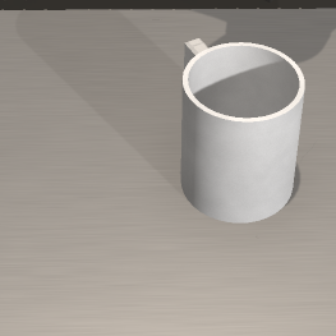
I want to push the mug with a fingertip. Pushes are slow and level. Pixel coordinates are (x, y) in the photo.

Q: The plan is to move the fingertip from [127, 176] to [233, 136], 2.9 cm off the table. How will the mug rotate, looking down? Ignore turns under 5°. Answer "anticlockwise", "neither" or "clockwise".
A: clockwise
